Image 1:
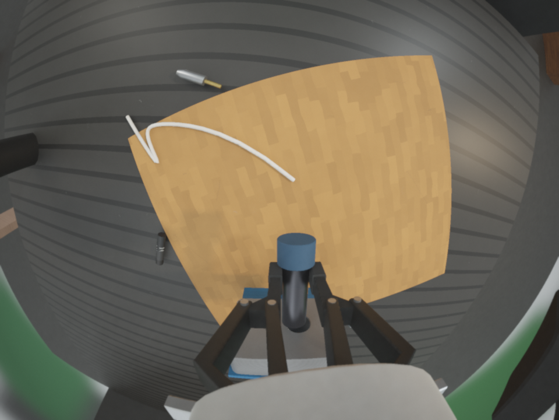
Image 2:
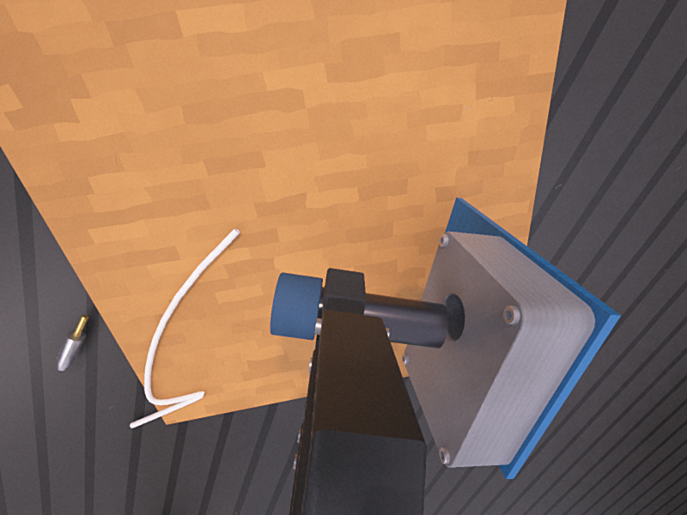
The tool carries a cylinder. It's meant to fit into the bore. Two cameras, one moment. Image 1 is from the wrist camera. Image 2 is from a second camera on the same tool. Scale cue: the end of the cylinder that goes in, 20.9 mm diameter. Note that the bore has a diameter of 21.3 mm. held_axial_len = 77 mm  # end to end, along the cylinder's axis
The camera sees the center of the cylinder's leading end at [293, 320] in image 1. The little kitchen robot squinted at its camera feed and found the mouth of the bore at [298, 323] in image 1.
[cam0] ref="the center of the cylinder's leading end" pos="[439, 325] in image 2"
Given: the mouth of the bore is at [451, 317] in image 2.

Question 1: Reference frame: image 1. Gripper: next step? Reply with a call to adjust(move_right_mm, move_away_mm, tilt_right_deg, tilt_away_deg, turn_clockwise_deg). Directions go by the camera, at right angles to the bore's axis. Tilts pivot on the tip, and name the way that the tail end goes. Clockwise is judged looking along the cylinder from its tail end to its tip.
adjust(4.1, 2.0, 1, -9, 0)
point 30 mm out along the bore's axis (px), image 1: [300, 299]
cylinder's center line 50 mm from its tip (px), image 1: [295, 271]
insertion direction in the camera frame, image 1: [0.00, 0.93, 0.36]
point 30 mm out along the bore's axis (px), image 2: [391, 314]
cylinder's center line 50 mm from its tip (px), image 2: [334, 311]
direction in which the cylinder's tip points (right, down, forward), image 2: [0.99, 0.15, 0.06]
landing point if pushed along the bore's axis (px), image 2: [450, 326]
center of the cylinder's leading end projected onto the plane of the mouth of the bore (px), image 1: [293, 324]
